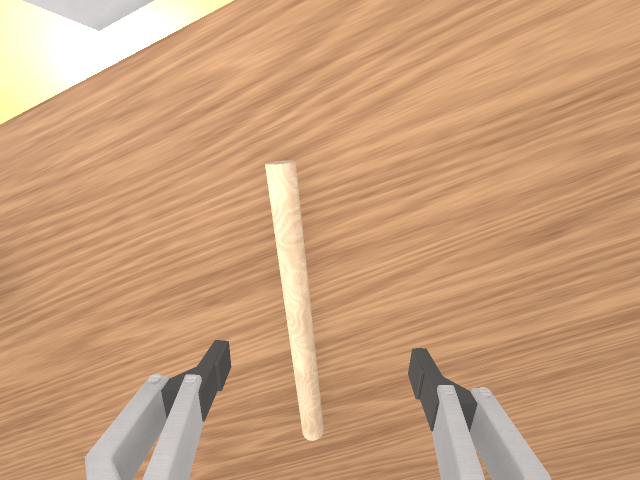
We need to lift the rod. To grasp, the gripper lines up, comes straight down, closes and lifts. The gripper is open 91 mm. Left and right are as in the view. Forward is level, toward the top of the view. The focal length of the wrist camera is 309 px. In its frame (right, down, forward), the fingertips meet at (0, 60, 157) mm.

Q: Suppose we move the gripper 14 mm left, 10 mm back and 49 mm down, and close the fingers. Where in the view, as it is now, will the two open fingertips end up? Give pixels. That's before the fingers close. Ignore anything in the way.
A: (232, 313) and (368, 318)

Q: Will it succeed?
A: Yes.

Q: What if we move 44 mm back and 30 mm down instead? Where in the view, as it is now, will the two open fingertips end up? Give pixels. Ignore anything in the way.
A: (250, 376) and (391, 382)

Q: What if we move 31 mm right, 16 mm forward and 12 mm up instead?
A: (287, 343) and (489, 351)
